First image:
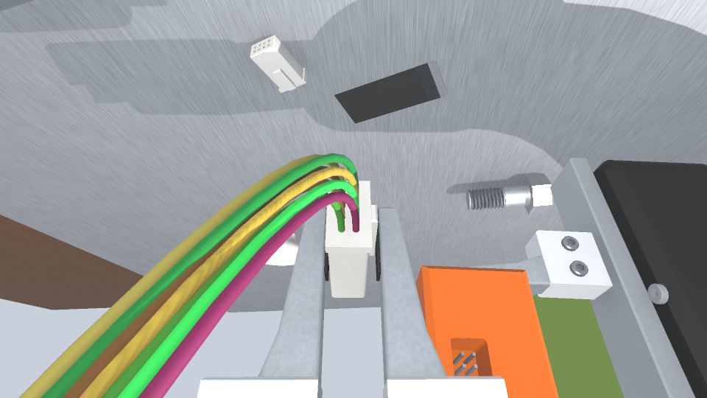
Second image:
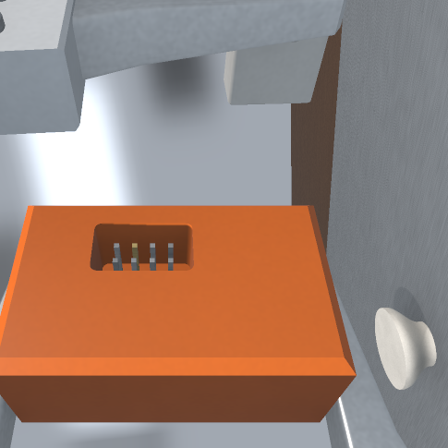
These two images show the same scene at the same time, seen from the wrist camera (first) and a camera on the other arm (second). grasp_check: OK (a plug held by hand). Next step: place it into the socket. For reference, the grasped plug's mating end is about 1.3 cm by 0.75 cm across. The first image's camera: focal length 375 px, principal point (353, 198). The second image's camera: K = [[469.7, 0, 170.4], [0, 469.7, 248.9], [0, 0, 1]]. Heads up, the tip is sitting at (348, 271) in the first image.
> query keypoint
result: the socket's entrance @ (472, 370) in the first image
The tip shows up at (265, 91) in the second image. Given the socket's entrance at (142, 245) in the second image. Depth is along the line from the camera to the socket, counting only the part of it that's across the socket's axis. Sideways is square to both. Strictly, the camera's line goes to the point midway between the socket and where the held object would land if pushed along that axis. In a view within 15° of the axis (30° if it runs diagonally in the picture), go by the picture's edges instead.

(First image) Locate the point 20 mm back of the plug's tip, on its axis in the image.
(348, 223)

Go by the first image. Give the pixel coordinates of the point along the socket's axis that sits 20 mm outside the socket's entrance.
(504, 342)

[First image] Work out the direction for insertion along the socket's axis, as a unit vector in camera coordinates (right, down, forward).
[-0.01, 0.60, 0.80]

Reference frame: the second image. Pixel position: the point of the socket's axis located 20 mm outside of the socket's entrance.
(133, 123)

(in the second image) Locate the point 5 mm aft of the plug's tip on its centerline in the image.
(271, 62)

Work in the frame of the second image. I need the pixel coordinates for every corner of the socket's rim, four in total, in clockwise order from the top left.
(95, 223), (192, 223), (194, 270), (89, 270)

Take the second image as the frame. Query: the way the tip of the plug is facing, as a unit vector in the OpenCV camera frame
[0.00, 0.61, 0.79]

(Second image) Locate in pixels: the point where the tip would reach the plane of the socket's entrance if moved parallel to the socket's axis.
(260, 119)

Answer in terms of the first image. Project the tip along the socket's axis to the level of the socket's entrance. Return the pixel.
(348, 281)

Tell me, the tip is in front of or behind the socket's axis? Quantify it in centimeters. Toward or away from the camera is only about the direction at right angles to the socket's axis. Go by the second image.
Behind, 2.91 cm

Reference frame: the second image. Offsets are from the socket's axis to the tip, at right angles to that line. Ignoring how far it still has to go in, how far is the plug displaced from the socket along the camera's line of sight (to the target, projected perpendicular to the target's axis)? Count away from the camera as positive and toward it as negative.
+29.1 mm

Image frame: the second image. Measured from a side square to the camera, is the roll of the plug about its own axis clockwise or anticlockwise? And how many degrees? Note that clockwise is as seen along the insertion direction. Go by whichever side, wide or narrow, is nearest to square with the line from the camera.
Anticlockwise, 15.4°

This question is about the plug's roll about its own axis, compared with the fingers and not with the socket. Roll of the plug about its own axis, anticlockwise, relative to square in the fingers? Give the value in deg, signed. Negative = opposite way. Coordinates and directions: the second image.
0.0

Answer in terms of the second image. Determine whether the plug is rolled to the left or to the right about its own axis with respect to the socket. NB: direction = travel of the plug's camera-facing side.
Right

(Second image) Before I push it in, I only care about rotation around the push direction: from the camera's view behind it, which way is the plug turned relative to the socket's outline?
Counterclockwise

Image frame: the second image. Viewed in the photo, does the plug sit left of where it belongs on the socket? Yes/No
No

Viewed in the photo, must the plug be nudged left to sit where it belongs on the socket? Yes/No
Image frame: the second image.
Yes
